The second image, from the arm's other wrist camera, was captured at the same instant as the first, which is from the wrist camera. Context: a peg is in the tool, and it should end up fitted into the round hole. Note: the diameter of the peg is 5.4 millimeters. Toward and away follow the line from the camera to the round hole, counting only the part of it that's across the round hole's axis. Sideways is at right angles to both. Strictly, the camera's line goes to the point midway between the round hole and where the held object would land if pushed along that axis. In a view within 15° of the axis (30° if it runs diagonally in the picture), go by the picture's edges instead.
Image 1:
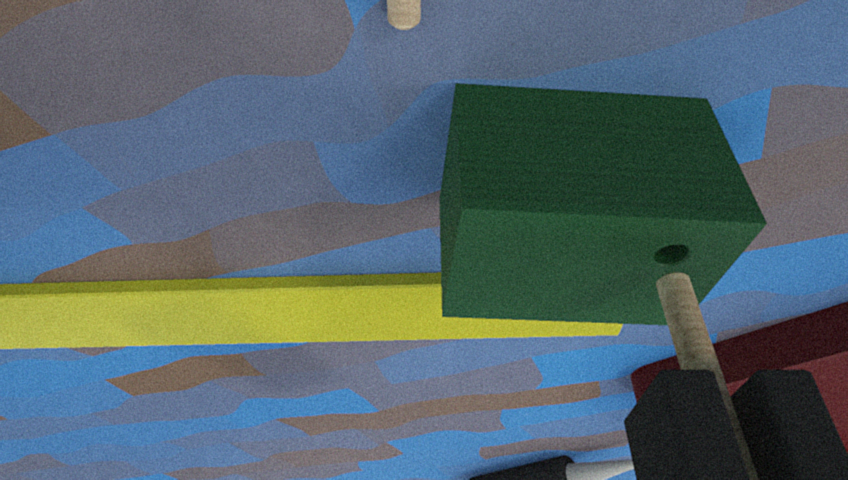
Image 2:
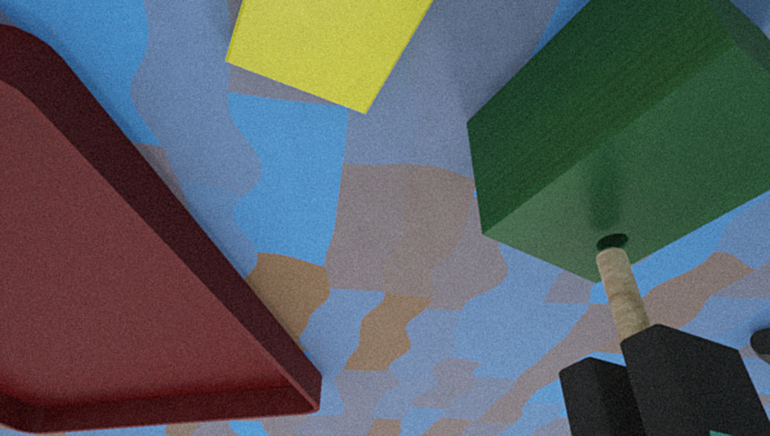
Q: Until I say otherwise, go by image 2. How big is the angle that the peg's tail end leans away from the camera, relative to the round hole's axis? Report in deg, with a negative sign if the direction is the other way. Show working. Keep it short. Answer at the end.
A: Leading end at [609, 252]
10 mm back along its center line: [624, 299]
If it were straight, that would be at [624, 299]
The difference has a component of 0.0 px further from the camera
At about 2.63 px/mm, that's 0.0 / 2.63 = 0.0 mm
Its tail end leans asin(0.0 / 10) = 0° that way
Answer: 0
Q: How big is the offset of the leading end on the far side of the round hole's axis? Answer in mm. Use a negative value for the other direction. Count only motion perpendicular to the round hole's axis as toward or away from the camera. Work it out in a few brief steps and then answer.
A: Image 2: leading end at [609, 252], round hole at [613, 243]
Image 1: leading end at [671, 277], round hole at [671, 255]
Let g be the gap along the axis, d the offset away from image 2's camera, and s the offset to the right in image 2
s ≈ -1.1 mm
In image 2 it looks 1.6 mm out along the axis: 0.85 g + 0.53 d = 1.6
In image 1 it looks -1.2 mm across the axis (right is positive): 0.88 d - 0.48 s = -1.2
Solving: g = 3.1 mm, d = -2.0 mm
Answer: -2.0
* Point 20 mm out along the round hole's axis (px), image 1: [706, 362]
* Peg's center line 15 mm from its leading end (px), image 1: [696, 357]
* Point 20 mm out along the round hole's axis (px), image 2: [644, 338]
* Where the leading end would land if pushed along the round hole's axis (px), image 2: [605, 239]
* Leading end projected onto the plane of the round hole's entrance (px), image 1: [666, 263]
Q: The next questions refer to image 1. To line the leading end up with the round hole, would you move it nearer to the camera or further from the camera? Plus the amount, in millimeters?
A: Nearer, 1.9 mm
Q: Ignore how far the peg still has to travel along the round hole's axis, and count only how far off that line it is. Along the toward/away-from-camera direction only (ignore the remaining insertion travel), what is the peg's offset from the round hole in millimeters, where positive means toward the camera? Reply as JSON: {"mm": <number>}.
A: {"mm": -1.9}
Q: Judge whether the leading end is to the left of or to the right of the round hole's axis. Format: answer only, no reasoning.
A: Left
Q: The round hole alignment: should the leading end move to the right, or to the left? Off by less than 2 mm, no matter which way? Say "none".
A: none
